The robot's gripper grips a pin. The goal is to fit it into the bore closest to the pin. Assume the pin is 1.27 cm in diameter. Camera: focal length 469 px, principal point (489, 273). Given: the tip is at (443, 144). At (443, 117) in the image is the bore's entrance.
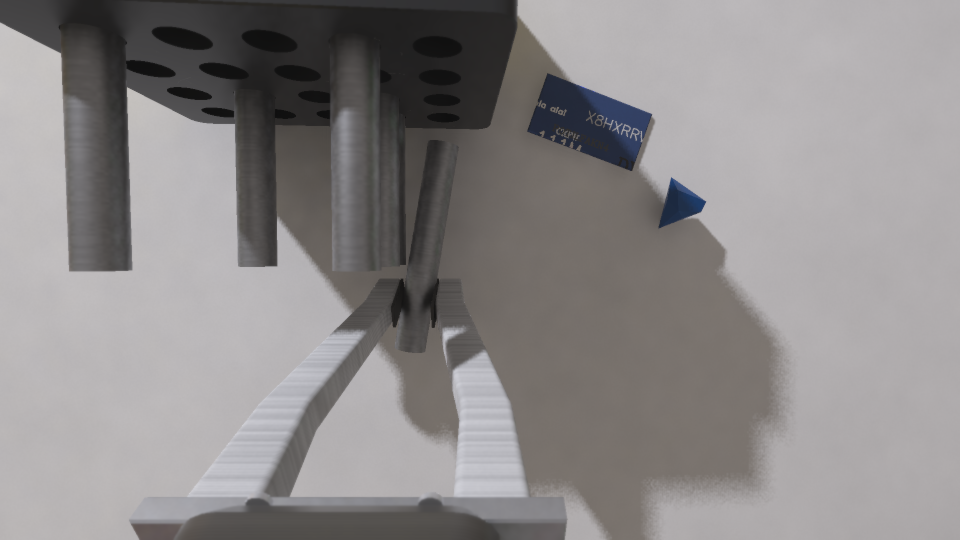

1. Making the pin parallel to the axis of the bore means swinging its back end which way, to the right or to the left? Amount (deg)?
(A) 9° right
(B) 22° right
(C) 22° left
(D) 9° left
A
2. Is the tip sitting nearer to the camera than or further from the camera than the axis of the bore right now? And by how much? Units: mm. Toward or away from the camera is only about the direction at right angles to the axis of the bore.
1 mm further
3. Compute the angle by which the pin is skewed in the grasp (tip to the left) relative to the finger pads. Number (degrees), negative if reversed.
-9
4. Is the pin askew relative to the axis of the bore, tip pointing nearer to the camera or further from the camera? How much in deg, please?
0°
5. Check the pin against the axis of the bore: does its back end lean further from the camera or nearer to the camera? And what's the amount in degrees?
0°
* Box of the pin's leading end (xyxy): [428, 139, 458, 149]
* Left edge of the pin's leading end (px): (428, 141)
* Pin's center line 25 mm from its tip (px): (433, 205)
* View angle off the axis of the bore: 74°
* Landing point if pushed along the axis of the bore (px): (443, 118)
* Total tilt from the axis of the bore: 9°
